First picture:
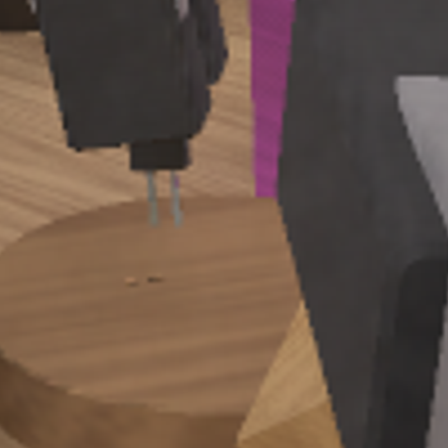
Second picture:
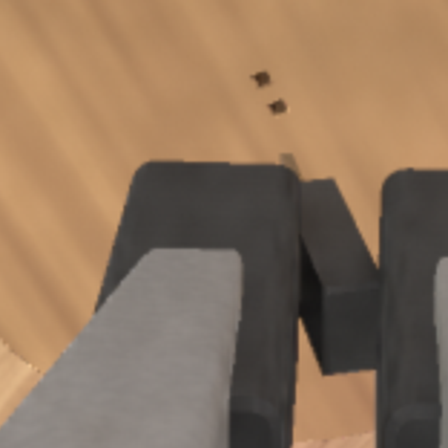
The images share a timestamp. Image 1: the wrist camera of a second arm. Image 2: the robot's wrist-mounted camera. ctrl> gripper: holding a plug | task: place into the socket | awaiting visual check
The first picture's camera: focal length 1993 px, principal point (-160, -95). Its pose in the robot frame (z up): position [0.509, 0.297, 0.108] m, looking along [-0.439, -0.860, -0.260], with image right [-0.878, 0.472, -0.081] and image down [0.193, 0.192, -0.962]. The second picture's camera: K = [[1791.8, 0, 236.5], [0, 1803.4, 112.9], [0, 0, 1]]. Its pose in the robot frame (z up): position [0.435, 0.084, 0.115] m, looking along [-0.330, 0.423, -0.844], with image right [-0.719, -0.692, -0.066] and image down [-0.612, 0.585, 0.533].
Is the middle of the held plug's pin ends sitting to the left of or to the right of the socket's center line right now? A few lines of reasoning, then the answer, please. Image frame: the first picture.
Tip at (167, 225), socket at (144, 281)
Gap along the axis ≈ 6.1 mm
Pushed straight in, it lands at (169, 276)
Its miss has a component of 25.1 px to the right
Scale that way ≈ 9.28 px/mm
Offset = 25.1 / 9.28 = 2.7 mm
=> right
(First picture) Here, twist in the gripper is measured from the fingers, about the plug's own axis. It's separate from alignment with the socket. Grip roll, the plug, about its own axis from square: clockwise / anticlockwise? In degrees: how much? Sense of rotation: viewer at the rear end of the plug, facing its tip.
1° anticlockwise
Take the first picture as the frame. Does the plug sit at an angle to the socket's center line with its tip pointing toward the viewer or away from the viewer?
toward
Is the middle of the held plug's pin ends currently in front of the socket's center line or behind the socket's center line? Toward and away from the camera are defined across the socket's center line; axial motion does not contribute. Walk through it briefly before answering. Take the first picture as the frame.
The first picture: tip at (167, 225), socket at (144, 281)
The second picture: tip at (286, 175), socket at (270, 94)
Let g be the gap along the axis, d the offset away from the first picture's camera, and s the offset to the right in the first picture
s ≈ 2.7 mm
In the first picture it looks 5.9 mm out along the axis: 0.9 g + 0.44 d = 5.9
In the second picture it looks 1.6 mm across the axis (right is positive): 0.97 d + 0.25 s = 1.6
Solving: g = 6.1 mm, d = 1.0 mm
=> behind
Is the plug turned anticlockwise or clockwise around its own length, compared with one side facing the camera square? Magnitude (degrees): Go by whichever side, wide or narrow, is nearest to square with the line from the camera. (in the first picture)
Hard to tell from this view: probably between 18° clockwise and 50° anticlockwise. I'd look again from closer, or from another side.
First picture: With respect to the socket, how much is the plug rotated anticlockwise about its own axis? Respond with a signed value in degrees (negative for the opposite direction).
-26
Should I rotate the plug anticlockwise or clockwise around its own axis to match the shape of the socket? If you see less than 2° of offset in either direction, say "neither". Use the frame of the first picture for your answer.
anticlockwise
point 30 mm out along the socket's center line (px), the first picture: (132, 20)
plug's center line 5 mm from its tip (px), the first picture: (162, 179)
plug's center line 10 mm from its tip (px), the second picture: (318, 251)
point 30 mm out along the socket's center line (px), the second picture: (243, 380)
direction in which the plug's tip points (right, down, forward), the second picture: [-0.18, -0.44, 0.88]
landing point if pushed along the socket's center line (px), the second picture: (289, 125)
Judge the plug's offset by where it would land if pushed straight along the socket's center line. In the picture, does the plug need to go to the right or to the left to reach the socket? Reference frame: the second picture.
It needs to go to the left.
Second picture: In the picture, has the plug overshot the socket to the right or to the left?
It has overshot to the right.
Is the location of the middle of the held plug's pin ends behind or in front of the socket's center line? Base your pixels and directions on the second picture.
behind
